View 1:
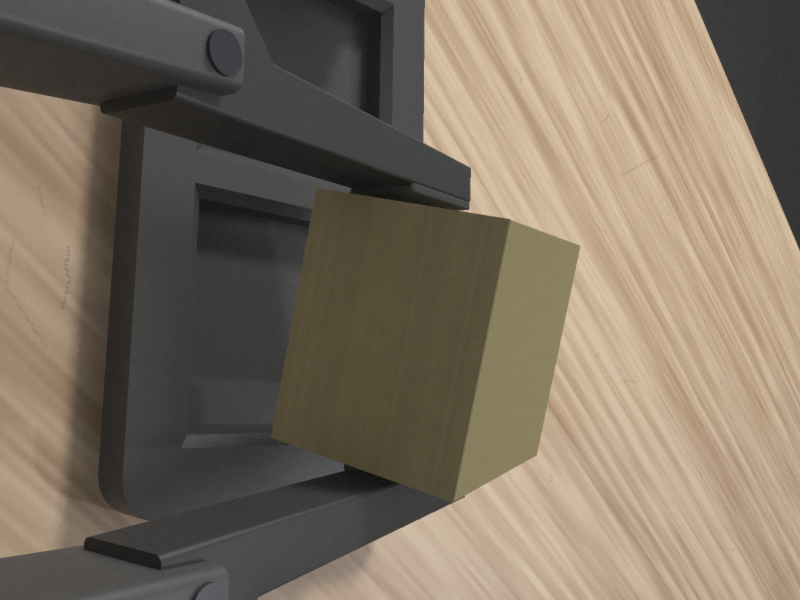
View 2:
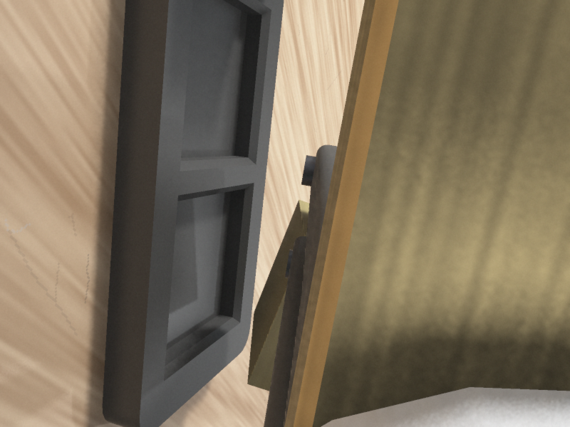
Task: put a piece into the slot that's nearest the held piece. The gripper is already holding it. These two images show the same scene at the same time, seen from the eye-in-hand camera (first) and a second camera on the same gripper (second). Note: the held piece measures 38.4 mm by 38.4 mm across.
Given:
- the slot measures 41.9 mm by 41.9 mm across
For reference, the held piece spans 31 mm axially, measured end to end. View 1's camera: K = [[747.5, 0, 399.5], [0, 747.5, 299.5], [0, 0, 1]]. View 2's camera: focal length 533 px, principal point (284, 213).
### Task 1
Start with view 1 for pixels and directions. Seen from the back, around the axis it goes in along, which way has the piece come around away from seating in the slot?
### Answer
Counterclockwise

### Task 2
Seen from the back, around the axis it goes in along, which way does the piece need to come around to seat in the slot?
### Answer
Clockwise

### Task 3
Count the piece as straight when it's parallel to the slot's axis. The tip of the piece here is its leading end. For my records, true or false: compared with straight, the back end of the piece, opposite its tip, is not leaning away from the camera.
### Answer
False

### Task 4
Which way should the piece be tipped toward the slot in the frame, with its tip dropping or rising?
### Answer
dropping

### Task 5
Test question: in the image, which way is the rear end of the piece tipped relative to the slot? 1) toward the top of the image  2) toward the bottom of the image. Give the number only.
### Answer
2

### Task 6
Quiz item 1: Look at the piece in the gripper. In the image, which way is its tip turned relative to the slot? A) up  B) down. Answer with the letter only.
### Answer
A
